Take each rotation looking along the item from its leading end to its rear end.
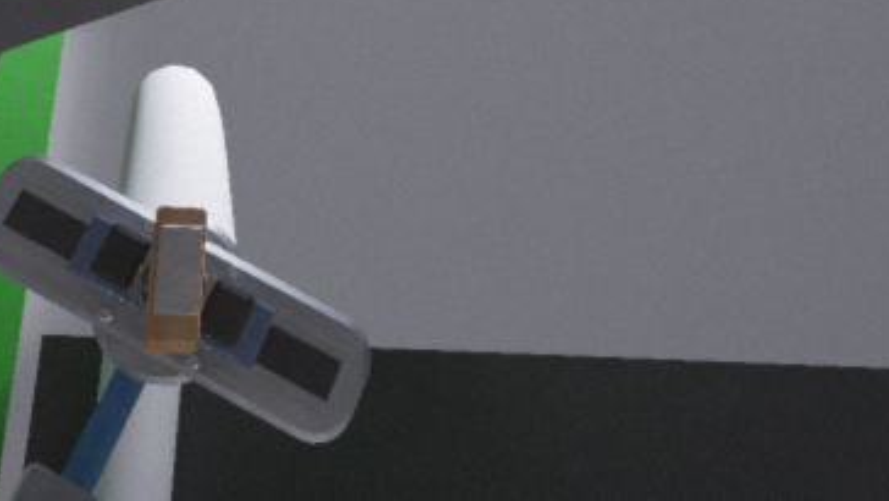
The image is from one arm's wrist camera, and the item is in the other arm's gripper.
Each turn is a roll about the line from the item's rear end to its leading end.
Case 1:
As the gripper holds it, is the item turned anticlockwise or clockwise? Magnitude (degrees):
anticlockwise, 23.7°
